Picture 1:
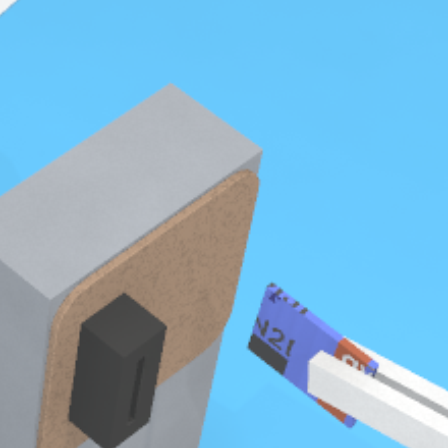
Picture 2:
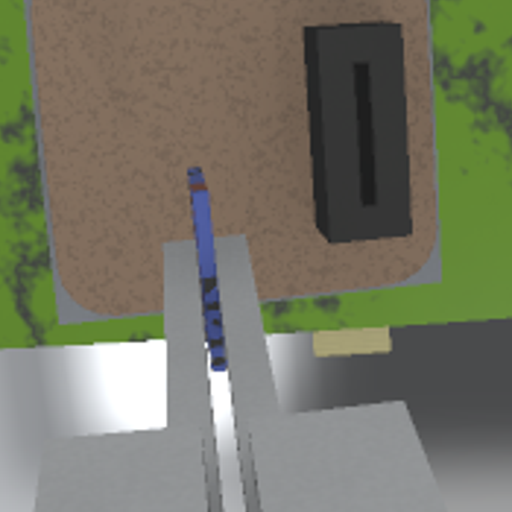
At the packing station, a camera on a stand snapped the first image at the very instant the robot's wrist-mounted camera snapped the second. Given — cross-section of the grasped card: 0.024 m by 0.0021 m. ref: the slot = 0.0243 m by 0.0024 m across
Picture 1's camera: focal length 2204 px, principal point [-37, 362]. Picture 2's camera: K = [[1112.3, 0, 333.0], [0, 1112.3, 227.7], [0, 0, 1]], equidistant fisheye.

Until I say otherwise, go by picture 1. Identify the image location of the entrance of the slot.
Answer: [137, 391]
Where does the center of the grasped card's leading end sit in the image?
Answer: [259, 315]
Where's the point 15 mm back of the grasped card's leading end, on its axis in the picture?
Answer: [308, 353]
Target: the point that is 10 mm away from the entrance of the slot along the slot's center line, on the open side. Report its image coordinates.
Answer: [167, 416]
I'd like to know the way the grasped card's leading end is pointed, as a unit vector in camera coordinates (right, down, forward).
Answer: [-0.71, -0.60, 0.36]
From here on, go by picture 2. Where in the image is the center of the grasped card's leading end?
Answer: [201, 242]
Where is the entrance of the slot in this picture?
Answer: [366, 134]
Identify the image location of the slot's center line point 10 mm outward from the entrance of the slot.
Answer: [380, 143]
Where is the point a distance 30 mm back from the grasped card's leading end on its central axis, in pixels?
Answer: [209, 280]
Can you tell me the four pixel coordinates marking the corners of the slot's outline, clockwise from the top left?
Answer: [354, 63], [369, 62], [376, 204], [362, 206]
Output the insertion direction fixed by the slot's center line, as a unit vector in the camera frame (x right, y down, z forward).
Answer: [-0.20, -0.21, 0.96]
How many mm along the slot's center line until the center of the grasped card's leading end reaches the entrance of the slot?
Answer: 9.7 mm
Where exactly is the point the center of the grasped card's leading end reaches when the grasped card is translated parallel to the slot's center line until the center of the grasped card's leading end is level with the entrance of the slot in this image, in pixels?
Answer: [196, 229]
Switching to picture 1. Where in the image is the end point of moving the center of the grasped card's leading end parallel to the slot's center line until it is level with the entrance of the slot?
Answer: [228, 292]
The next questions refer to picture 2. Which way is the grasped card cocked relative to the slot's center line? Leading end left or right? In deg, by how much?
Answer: Right, 3 degrees
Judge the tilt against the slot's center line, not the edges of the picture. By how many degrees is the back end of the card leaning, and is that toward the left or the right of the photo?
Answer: 3°, toward the left.
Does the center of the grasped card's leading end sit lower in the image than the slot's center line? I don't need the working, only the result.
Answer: Yes
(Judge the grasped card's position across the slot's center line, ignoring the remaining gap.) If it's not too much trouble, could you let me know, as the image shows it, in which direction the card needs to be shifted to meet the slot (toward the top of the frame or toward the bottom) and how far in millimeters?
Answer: Toward the top of the frame, 15.0 mm
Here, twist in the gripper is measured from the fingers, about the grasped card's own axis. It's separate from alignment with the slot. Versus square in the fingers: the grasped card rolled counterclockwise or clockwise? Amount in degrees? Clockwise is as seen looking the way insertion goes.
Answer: 0 degrees
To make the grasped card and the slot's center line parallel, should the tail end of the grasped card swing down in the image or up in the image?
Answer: Down
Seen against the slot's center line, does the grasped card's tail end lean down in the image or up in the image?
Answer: Up
